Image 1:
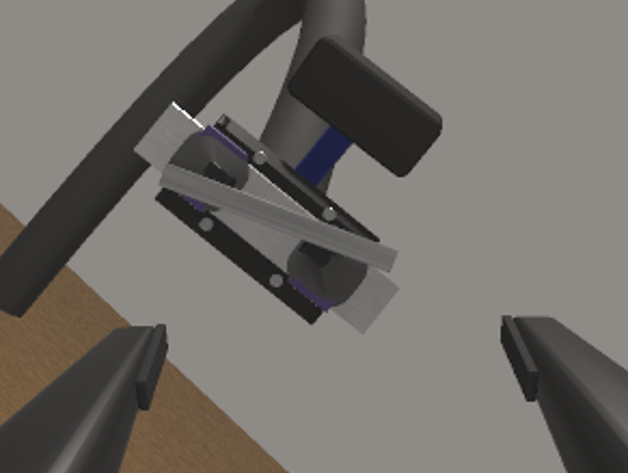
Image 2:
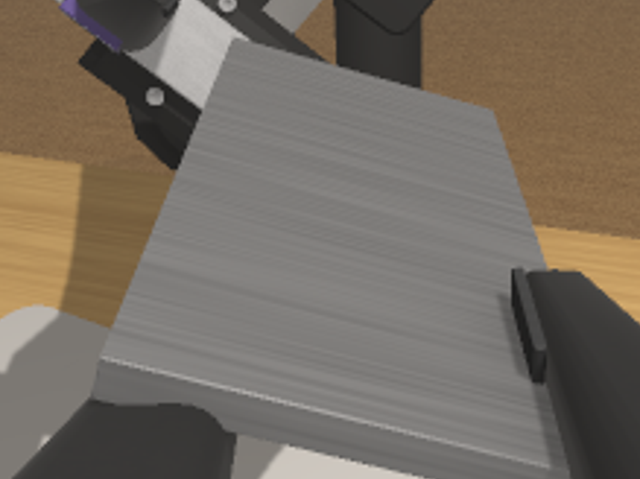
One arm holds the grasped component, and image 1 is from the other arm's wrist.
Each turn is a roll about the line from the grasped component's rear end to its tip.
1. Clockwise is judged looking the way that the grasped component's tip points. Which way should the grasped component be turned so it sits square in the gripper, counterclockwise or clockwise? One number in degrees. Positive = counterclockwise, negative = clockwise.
+18
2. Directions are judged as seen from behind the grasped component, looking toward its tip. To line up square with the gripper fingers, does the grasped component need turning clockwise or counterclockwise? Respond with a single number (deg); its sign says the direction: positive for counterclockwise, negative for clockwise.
+18
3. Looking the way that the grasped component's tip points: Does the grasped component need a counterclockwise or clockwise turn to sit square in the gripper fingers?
Counterclockwise
